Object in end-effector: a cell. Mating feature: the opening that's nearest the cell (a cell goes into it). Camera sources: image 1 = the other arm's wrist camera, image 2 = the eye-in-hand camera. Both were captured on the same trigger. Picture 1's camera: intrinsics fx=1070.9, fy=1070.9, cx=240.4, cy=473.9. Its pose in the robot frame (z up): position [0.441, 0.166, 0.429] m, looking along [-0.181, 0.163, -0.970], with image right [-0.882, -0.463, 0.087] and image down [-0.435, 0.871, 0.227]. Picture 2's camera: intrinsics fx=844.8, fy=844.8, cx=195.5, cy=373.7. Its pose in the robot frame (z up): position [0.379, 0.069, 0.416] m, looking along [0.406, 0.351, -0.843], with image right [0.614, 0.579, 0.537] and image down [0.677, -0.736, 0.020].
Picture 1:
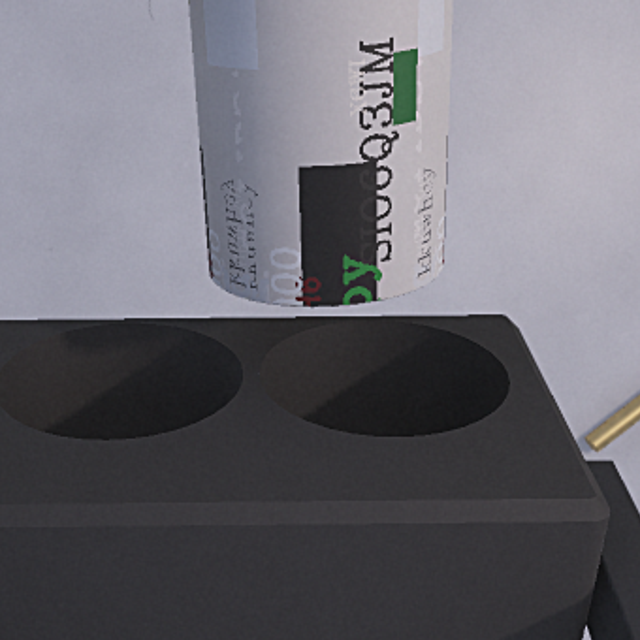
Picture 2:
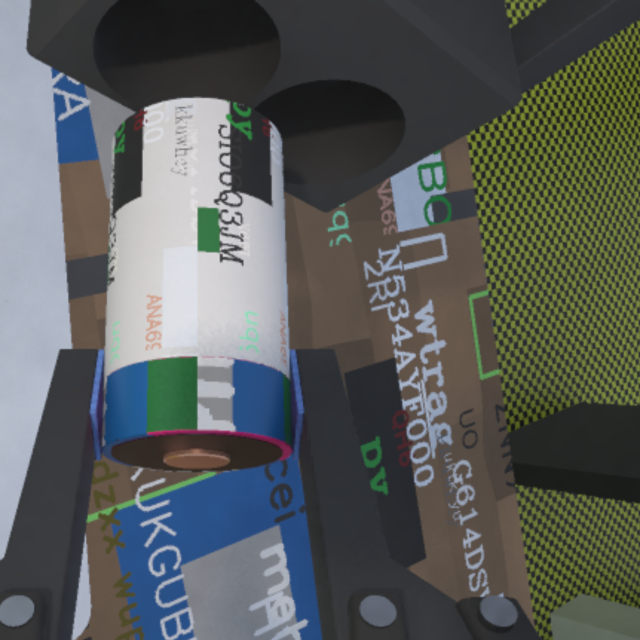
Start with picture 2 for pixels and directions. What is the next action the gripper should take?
Swing the cell's tail end 4° closer to the camera, pivoting on its tip. Move the cell 1.9 mm left and 10.5 mm closer to the camera. Then push it straight in.
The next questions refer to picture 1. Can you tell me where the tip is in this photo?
(325, 267)
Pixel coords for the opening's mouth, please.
(383, 373)
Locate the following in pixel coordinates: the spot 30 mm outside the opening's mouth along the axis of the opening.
(397, 164)
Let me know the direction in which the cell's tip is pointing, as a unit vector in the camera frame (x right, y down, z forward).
[0.06, 0.87, 0.49]
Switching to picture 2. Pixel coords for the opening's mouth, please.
(187, 54)
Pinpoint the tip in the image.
(197, 148)
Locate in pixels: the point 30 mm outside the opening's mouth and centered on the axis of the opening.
(186, 188)
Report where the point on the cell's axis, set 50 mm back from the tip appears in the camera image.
(196, 394)
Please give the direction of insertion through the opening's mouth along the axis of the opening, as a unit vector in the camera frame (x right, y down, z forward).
[0.00, -0.93, 0.38]
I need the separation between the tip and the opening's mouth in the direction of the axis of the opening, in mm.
13.5 mm
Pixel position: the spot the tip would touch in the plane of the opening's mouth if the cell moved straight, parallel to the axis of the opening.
(197, 93)
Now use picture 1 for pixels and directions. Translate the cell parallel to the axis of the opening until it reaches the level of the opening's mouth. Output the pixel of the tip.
(322, 352)
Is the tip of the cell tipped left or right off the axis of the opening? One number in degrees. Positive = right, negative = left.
3
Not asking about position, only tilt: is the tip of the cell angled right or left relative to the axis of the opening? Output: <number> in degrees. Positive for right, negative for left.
3
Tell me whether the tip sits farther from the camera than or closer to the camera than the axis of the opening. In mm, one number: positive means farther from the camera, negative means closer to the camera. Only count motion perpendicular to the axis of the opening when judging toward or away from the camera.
5.8
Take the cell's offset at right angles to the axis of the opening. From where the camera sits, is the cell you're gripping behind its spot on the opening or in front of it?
Behind
